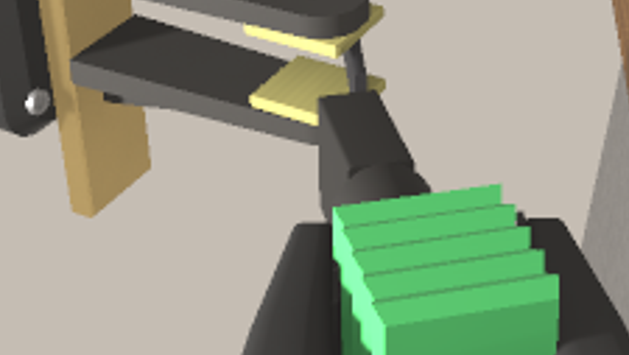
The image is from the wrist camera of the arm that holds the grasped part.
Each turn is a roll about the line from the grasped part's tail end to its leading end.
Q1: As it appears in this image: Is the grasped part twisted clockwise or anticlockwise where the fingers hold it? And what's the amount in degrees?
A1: 0°
